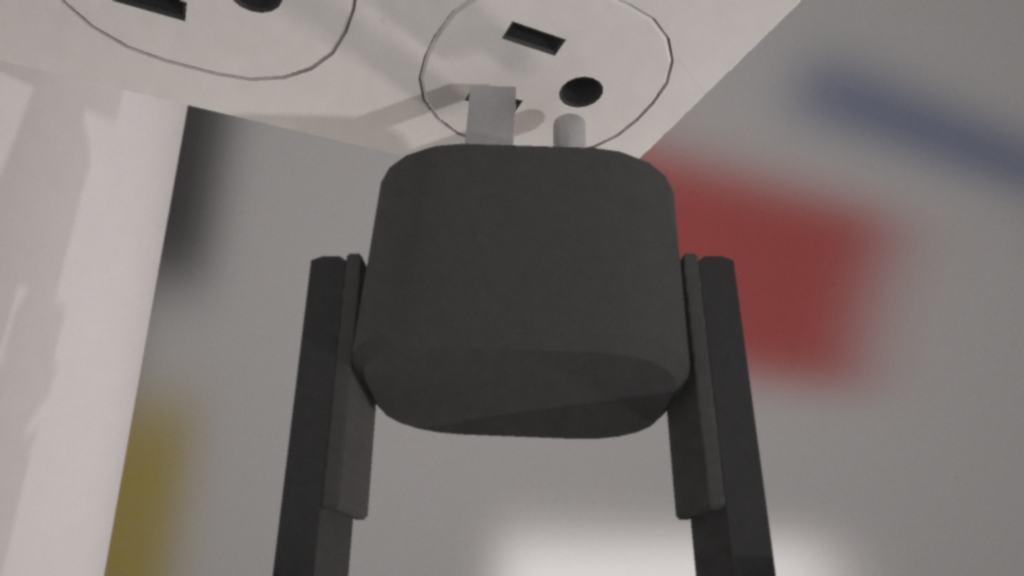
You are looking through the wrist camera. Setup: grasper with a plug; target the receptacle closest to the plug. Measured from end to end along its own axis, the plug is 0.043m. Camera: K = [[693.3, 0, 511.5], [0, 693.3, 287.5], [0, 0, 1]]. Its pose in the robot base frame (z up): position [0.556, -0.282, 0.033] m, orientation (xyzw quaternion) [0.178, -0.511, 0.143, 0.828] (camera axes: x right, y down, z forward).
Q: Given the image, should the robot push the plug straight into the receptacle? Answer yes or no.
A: No. Tilt the plug's rear end 5 deg to the right and 3 deg away from the viewer, pivoting on its tip. Roll it 26 deg clockwise, as seen from its rear end. Move the plug 2.8 mm to the right and 5.0 mm toward the viewer. Then push it straight in.

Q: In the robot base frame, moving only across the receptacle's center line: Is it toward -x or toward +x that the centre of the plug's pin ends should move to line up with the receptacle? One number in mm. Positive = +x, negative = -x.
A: +5.8

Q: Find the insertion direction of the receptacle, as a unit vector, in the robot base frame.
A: [0.00, -1.00, 0.00]

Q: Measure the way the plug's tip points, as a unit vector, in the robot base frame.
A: [0.00, -0.99, 0.11]

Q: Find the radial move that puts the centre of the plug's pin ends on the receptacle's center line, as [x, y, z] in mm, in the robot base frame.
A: [5.8, 0.0, -0.2]
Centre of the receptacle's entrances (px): [545, 81]
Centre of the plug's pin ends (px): [529, 121]
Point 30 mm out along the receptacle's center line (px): [564, 268]
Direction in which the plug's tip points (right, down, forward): [0.04, -0.87, 0.49]
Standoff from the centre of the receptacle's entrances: 2.6 mm
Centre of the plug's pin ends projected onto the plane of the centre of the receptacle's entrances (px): [528, 107]
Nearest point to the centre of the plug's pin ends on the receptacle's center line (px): [546, 95]
